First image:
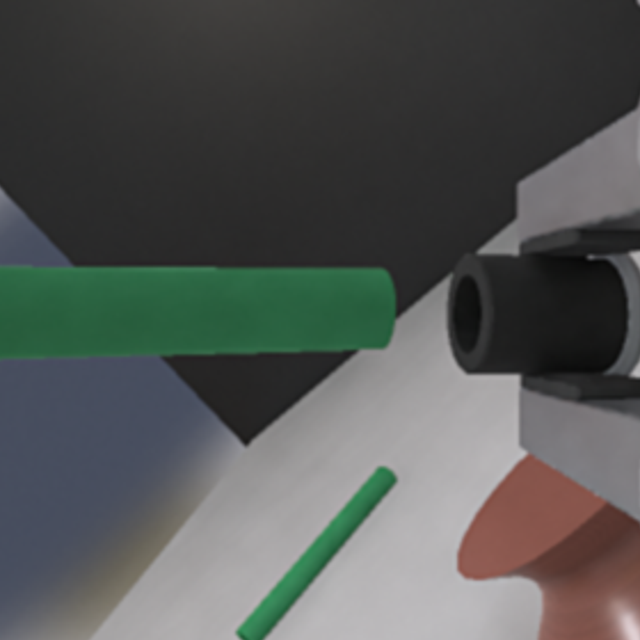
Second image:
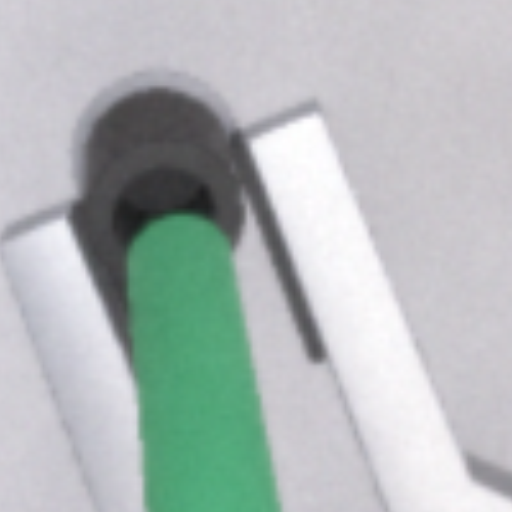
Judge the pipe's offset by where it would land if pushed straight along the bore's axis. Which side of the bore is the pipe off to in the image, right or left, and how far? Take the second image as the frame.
Right, 0.9 mm
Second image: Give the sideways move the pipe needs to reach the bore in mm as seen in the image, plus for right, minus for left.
-0.9 mm
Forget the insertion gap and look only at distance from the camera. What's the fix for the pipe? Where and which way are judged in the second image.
Move it toward the camera.
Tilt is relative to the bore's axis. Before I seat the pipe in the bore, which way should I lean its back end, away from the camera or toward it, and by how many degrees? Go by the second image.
Toward the camera, by 3 degrees.
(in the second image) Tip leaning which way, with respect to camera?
Toward the camera.
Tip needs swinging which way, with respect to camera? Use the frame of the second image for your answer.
Away from the camera.
